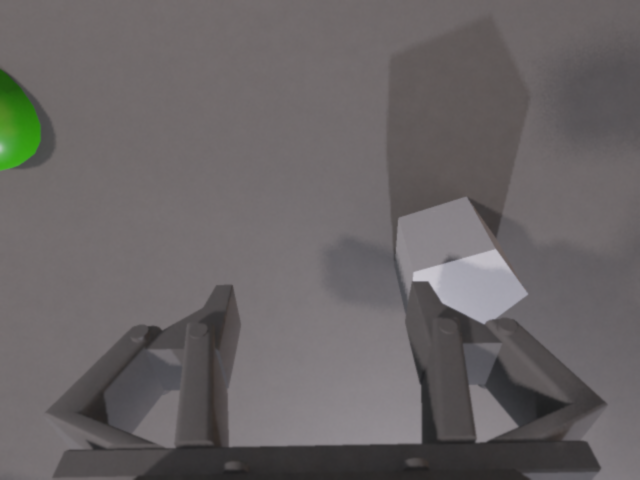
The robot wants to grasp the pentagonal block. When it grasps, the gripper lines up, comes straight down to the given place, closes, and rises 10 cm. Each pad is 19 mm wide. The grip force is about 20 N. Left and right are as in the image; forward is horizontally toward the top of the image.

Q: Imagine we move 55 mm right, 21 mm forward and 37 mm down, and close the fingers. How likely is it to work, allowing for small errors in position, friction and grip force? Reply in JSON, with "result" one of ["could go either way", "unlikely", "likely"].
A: {"result": "unlikely"}

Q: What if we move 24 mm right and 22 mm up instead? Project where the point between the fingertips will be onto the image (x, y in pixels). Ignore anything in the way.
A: (412, 364)

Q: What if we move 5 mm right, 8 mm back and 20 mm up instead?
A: (341, 377)
